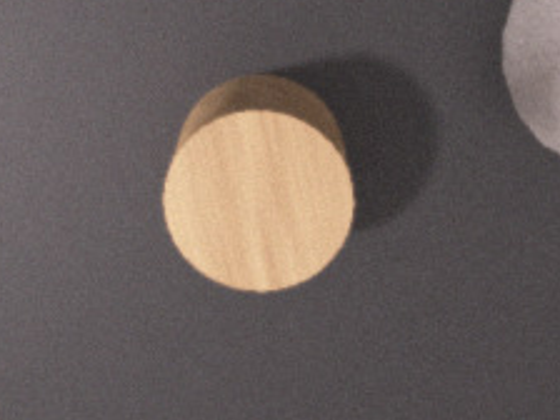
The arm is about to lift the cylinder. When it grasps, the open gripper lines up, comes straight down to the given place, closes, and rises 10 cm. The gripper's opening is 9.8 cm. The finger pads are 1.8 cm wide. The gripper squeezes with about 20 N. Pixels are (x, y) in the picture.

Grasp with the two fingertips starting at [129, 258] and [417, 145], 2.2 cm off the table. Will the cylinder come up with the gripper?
Yes
